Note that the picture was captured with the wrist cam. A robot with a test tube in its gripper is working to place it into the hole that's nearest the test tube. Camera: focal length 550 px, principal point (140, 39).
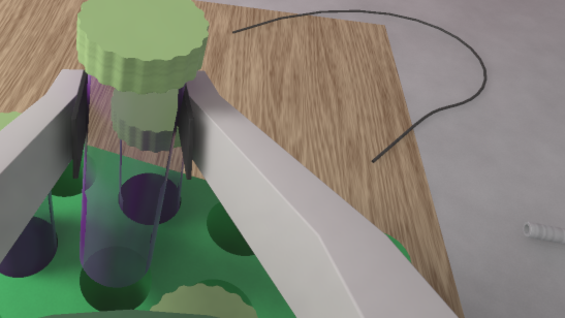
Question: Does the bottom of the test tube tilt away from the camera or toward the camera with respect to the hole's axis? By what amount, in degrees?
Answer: away, 0.4 deg
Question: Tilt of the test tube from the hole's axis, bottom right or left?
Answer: left
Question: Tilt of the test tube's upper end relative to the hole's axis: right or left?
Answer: right
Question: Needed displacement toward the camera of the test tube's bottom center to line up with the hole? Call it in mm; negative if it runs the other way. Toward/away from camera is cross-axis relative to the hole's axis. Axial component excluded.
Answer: 0
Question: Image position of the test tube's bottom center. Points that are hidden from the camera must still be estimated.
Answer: (115, 253)
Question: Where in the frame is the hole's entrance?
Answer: (115, 278)
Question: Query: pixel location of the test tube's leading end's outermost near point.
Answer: (115, 285)
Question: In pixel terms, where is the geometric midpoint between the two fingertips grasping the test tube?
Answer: (133, 95)
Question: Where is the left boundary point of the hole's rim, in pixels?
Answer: (79, 279)
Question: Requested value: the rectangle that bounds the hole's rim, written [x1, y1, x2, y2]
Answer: [79, 246, 151, 314]
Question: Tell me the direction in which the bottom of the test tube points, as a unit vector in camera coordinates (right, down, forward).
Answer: [-0.09, 0.80, 0.60]
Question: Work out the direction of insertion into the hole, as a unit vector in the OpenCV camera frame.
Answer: [-0.03, 0.80, 0.59]
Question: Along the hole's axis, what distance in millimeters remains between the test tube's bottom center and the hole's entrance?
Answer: 17 mm
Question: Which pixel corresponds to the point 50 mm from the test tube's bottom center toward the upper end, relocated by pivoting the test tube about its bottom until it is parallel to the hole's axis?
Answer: (115, 165)
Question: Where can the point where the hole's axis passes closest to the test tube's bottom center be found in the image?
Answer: (115, 254)
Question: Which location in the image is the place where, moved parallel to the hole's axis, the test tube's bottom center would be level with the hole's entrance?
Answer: (115, 278)
